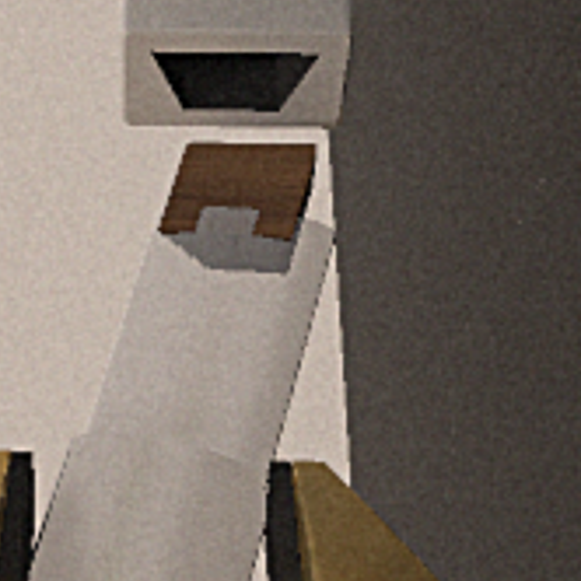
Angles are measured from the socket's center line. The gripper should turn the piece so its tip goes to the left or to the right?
So the tip goes to the left.
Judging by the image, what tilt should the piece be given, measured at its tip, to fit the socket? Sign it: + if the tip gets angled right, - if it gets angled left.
-16°
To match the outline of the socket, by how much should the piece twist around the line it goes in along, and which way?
Clockwise, 22°.
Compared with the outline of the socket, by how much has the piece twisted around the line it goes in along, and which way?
Anticlockwise, 22°.
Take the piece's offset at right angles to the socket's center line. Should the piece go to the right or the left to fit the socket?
It should go to the left.
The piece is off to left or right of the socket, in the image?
Right
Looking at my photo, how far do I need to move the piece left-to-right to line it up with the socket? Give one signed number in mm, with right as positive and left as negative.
-3 mm
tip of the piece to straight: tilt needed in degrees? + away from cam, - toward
+8°
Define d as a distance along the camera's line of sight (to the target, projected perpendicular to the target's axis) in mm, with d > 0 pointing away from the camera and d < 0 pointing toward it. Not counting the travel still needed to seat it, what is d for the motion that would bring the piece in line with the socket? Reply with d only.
-7
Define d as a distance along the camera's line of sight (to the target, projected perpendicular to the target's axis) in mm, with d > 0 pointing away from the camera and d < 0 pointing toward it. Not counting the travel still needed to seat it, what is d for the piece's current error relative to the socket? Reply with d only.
7
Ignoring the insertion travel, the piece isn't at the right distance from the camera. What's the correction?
Bring it closer to the camera.
